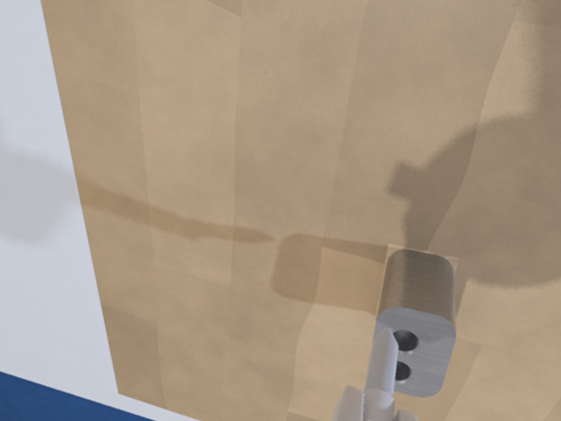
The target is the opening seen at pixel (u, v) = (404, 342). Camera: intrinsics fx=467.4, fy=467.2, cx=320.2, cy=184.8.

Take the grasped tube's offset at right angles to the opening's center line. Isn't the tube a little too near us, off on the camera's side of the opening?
Yes
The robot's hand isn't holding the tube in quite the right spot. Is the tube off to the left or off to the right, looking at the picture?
It's off to the left.
